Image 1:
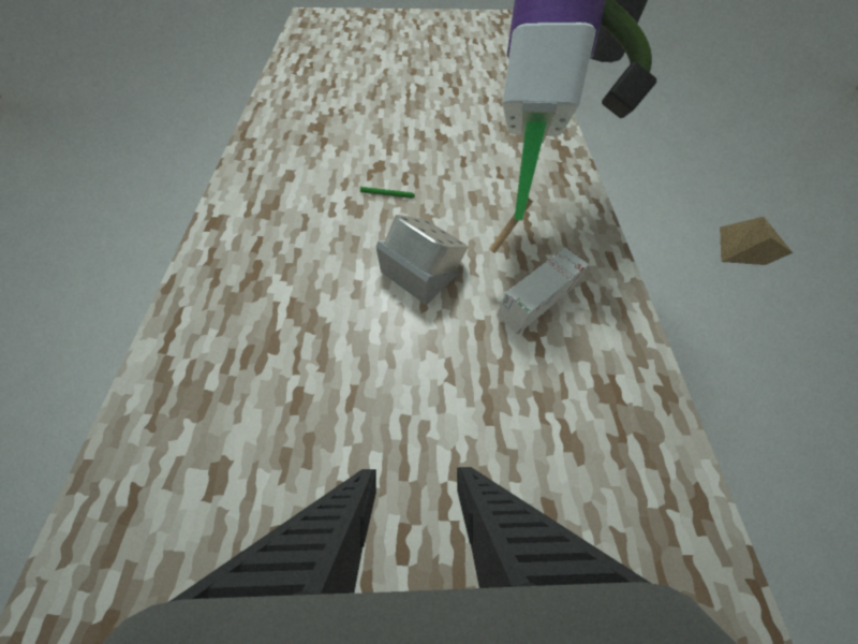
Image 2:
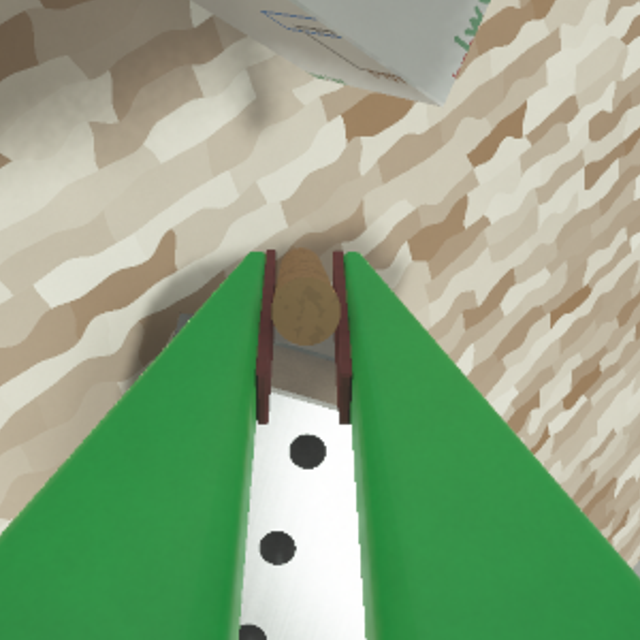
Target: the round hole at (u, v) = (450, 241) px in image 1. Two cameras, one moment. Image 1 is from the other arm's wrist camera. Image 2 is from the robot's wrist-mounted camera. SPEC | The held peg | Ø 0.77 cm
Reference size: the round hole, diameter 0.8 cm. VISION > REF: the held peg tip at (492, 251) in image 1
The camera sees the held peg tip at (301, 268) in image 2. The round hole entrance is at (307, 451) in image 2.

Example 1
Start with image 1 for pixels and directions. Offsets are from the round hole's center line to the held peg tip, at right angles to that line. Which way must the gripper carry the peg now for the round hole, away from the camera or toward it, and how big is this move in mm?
Away from the camera, 1 mm.

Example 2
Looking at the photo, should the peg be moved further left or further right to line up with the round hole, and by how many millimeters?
Further left, 41 mm

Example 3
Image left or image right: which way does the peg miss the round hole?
Image right

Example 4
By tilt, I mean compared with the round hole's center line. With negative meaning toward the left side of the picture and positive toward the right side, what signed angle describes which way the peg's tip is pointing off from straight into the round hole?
-6°

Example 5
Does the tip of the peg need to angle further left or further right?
Further right

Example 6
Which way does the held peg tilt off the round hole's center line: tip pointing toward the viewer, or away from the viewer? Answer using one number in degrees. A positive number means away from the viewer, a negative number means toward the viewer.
1

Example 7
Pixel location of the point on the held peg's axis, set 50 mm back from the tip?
(524, 206)

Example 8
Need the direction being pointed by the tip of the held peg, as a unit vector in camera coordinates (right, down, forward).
[-0.52, 0.73, 0.44]

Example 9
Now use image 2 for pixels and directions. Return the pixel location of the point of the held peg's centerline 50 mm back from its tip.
(305, 302)

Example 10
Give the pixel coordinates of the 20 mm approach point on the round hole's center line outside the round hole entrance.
(307, 498)

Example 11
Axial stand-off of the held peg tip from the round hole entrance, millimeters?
12 mm

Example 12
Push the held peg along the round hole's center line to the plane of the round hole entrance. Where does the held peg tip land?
(301, 257)

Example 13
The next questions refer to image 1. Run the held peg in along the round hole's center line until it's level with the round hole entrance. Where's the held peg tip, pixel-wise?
(486, 261)

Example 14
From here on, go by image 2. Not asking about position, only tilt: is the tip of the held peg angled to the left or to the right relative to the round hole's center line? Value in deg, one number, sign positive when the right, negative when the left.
-1

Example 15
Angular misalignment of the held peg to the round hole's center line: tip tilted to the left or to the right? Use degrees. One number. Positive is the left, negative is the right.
1

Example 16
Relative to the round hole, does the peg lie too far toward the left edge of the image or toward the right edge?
It lies too far toward the left edge.

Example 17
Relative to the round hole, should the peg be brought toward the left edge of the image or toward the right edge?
It should be brought toward the right edge.
